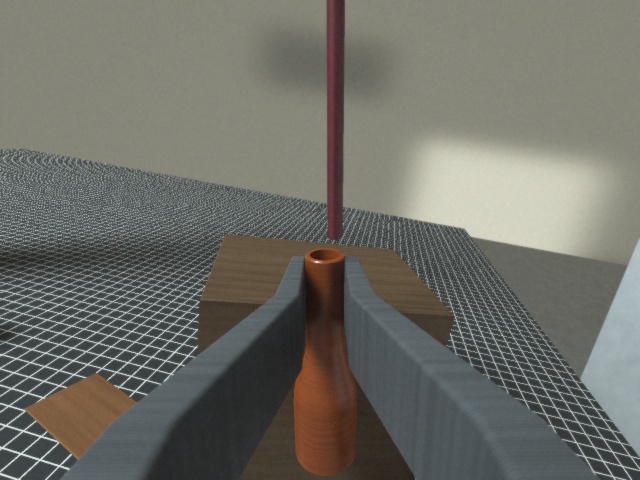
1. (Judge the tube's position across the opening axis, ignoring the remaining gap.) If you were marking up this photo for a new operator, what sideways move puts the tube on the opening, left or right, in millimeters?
Left, 3.2 mm
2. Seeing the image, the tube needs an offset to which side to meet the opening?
The left
